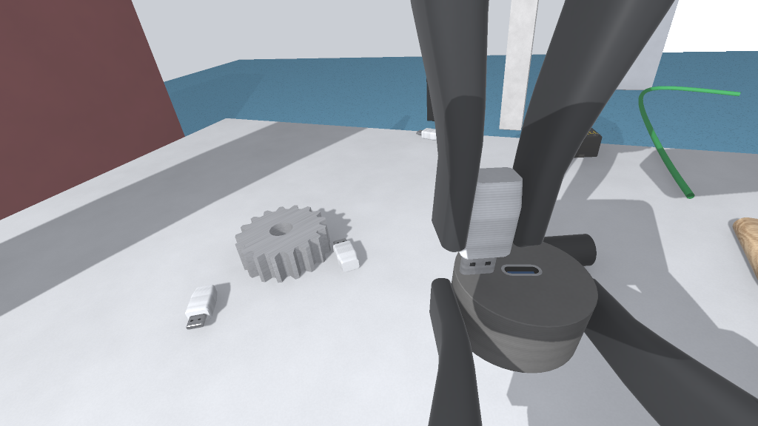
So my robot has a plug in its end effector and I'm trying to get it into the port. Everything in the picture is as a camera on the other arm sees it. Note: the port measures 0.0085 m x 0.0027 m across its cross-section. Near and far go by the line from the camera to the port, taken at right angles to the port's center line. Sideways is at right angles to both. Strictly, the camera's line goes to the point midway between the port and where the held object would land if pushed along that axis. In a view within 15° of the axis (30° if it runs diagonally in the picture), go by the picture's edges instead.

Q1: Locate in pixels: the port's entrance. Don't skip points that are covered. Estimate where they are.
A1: (521, 270)

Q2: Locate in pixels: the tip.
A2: (476, 271)

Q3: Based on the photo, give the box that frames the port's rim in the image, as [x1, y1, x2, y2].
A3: [504, 266, 538, 273]

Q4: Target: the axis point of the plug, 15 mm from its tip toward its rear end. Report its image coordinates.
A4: (486, 218)

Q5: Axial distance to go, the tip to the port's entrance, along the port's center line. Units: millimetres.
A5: 2.5 mm

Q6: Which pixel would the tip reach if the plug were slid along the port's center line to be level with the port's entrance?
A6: (474, 279)

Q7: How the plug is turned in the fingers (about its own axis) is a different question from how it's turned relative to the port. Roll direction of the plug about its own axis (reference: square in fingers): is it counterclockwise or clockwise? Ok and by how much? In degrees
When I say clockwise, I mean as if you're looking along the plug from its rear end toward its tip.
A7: 0°

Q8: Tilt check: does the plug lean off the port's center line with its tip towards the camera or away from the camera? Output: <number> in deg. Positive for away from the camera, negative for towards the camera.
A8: 0

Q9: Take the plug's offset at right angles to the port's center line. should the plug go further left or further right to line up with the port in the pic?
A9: further right

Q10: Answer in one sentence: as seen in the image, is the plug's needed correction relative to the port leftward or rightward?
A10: Its needed correction is rightward.

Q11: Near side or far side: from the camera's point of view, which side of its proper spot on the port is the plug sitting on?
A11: Near side

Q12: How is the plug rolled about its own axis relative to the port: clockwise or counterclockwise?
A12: counterclockwise
